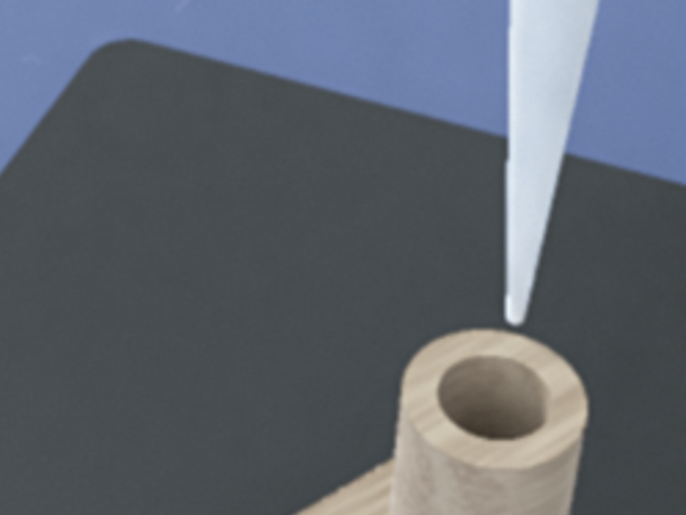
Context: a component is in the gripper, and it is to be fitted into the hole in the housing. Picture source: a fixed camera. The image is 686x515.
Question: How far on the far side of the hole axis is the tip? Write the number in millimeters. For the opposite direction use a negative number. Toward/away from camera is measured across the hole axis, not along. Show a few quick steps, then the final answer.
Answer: Tip at (515, 317), hole at (494, 397)
Gap along the axis ≈ 1.4 mm
Pushed straight in, it lands at (514, 326)
Its miss has a component of 72.6 px further from the camera
Scale that way ≈ 7.05 px/mm
Offset = 72.6 / 7.05 = 10.3 mm
Final answer: 10.3

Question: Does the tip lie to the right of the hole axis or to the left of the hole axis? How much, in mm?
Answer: right, 1.0 mm

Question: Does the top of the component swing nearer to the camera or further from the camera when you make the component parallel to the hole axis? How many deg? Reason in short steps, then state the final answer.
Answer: If it were straight, the component would be seen about 46° from end-on
It's seen about 41° from end-on
Its top leans 46 - 41 = 5° nearer to the camera, so its tip points further from the camera
Final answer: further, 5°
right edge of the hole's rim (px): (551, 407)
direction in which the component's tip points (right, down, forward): [0.01, 0.77, 0.64]
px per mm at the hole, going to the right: 10.1
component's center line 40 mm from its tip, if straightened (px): (560, 9)
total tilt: 4°
